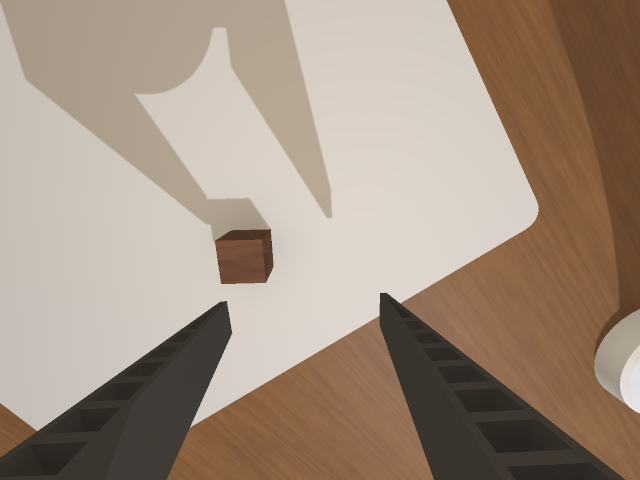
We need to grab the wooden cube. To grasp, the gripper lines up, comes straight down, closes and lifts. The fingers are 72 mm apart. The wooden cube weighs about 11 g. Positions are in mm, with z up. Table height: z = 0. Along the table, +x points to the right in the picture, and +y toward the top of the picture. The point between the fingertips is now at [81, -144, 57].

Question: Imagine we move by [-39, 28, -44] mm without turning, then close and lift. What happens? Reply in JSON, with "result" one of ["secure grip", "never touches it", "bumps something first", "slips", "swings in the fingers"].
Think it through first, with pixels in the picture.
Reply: Open fingertips: [186, 237] and [301, 231]
Their height above the table: 13 mm
Way in: clear.
The fingers overlap it by 14 mm from their tips.
Width at the pads: 26 mm
Once gripped, the pads press on it head-on.
Weight: about 11 g
Center of mass: [247, 255], 11 mm horizontally from the middle of where it's gripped
The pads can hold that.
Answer: {"result": "secure grip"}

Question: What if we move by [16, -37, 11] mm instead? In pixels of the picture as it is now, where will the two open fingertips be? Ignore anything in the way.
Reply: [262, 397] and [413, 389]

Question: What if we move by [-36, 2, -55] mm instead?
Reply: [205, 269] and [308, 263]

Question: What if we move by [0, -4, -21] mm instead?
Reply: [243, 302] and [370, 295]

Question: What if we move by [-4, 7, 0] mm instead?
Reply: [218, 304] and [371, 296]
